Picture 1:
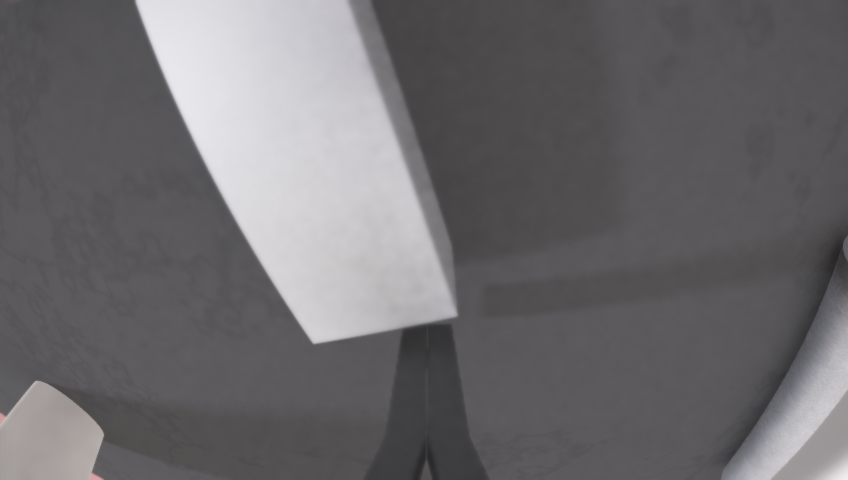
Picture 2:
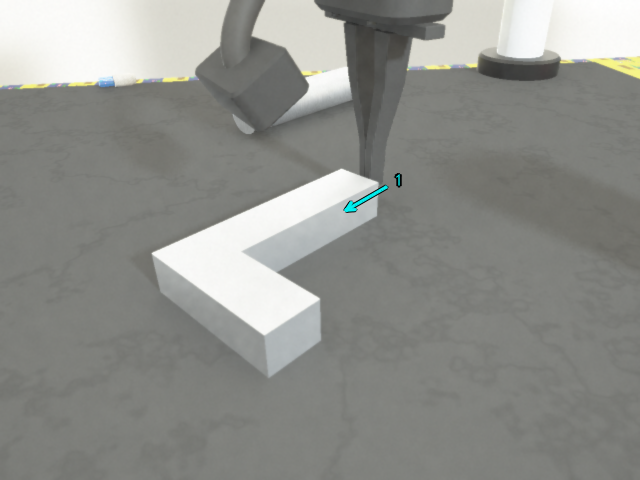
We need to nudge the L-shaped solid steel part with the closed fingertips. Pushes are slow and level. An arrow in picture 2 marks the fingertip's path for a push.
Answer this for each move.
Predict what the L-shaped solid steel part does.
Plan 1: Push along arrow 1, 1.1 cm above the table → It slides along with almost no turn.
